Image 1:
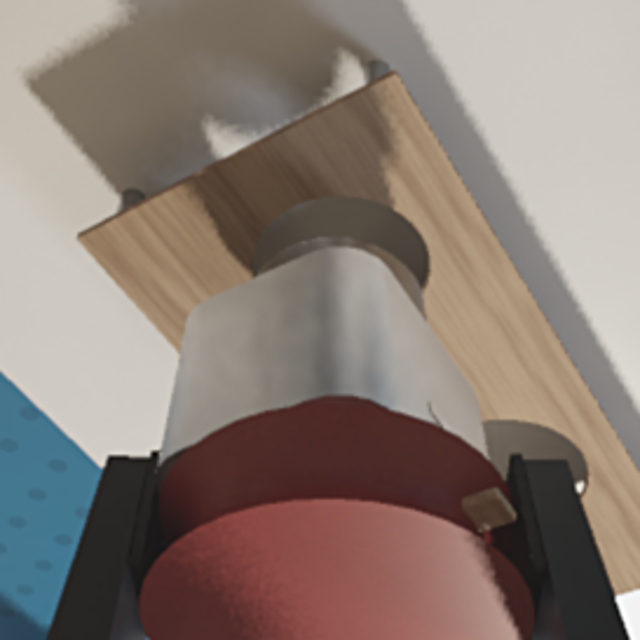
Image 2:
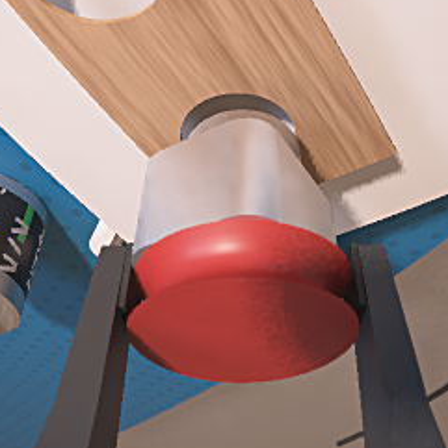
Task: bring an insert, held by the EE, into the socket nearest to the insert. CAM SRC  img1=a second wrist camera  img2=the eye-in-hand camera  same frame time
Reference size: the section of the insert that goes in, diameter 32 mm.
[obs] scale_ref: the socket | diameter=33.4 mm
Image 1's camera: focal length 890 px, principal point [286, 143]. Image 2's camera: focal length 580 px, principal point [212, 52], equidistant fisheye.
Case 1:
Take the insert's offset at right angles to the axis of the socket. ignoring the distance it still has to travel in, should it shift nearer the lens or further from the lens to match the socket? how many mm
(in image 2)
further from the lens, 1.8 mm

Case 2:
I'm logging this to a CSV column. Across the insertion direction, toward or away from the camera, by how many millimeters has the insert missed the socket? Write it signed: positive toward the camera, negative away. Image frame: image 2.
1.8

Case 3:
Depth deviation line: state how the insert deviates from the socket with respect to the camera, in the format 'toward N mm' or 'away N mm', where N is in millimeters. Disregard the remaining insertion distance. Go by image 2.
toward 1.8 mm

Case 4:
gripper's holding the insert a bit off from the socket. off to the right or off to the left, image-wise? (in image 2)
to the right

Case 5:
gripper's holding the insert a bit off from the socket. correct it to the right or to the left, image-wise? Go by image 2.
to the left

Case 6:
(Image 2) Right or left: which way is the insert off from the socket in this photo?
It's off to the right.
